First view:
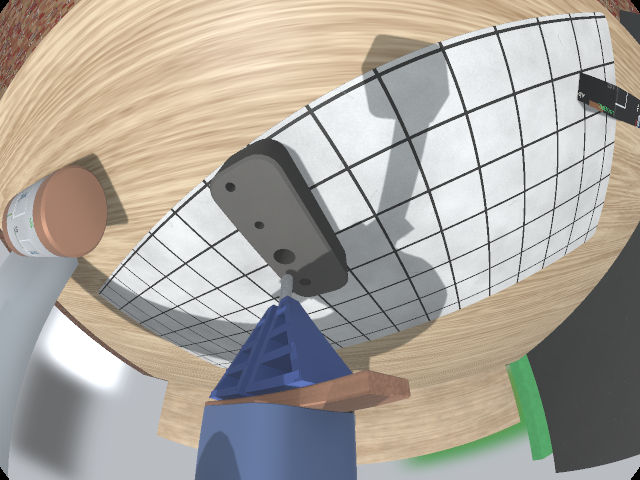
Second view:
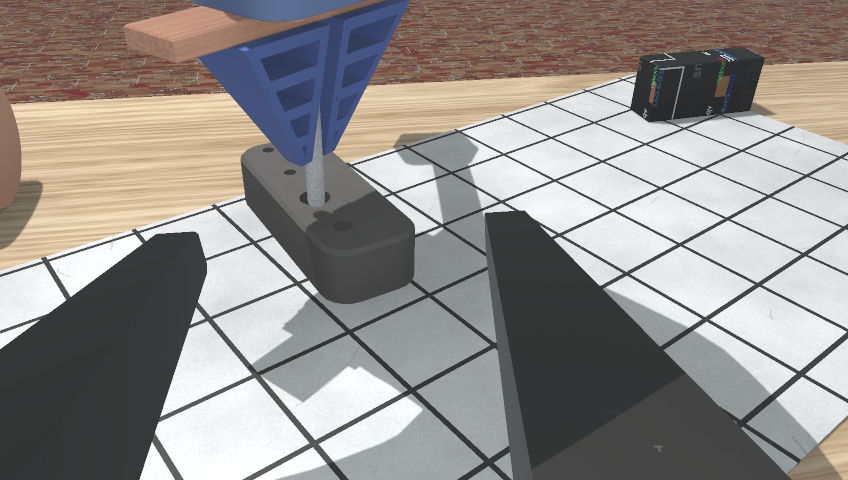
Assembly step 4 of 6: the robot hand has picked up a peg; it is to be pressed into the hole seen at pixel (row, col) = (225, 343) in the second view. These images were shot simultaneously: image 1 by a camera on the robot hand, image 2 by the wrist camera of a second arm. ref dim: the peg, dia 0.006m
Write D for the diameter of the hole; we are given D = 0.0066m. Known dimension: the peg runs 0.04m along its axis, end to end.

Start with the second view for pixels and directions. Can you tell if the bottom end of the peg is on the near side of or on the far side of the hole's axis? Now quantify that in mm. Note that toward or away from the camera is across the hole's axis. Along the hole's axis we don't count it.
9.2 mm to the far side
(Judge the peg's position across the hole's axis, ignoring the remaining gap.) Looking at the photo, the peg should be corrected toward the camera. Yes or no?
Yes
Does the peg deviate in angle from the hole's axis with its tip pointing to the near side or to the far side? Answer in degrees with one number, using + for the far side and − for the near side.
0.0
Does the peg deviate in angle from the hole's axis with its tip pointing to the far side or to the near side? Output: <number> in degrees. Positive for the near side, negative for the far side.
0.0
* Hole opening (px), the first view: [305, 282]
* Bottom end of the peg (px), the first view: [287, 275]
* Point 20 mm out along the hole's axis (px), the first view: [303, 312]
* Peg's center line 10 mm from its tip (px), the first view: [286, 290]
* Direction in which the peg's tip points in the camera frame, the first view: [0.00, -0.67, 0.74]
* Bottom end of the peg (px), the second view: [316, 206]
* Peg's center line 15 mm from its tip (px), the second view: [314, 167]
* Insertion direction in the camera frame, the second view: [-0.02, 0.84, 0.54]
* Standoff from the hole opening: 2.6 mm
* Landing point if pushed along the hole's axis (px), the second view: [317, 213]
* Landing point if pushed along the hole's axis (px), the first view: [288, 271]
